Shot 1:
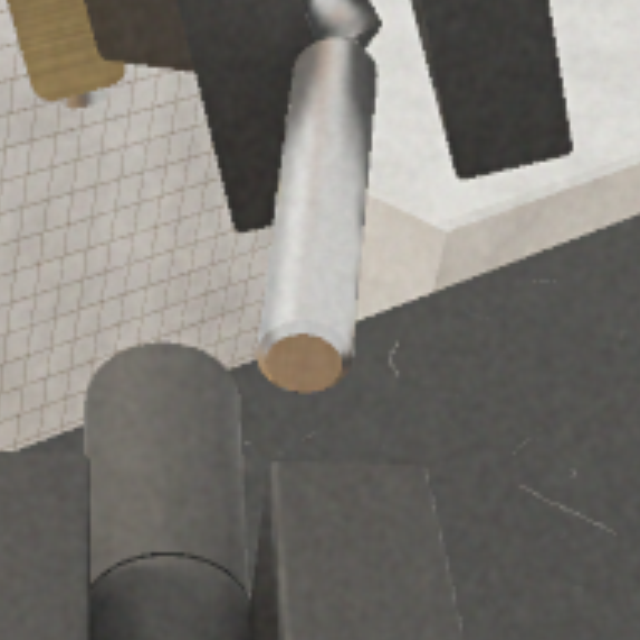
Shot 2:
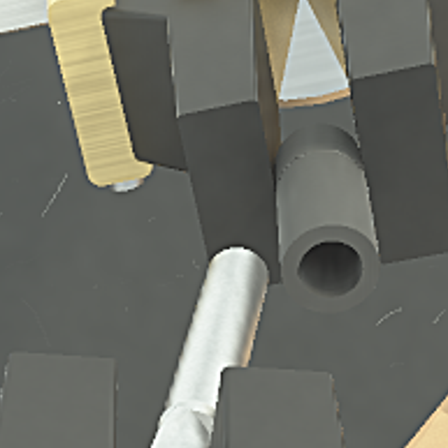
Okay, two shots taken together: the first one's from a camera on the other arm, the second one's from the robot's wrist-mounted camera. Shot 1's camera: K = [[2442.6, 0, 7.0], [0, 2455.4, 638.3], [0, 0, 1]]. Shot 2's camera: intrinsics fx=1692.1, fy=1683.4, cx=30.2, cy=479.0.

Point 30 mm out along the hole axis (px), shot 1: [155, 103]
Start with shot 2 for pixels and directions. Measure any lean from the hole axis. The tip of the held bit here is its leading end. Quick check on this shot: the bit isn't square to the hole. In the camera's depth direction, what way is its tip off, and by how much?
Away from the camera, 2°
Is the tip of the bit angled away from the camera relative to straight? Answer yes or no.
yes
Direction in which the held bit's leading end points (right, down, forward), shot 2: [0.22, -0.53, 0.82]
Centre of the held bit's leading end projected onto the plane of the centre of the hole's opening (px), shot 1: [304, 380]
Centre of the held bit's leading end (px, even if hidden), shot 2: [238, 273]
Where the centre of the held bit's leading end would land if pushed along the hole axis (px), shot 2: [238, 265]
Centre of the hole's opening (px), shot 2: [330, 269]
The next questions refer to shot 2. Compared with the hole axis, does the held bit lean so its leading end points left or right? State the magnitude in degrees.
7 degrees right
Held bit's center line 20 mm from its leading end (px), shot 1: [327, 148]
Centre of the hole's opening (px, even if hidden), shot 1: [161, 403]
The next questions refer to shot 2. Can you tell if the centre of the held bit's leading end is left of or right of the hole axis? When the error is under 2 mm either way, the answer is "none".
Left
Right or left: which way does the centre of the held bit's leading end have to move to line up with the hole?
Right
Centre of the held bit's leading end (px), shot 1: [303, 363]
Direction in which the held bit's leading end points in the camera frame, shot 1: [-0.15, 0.74, -0.66]
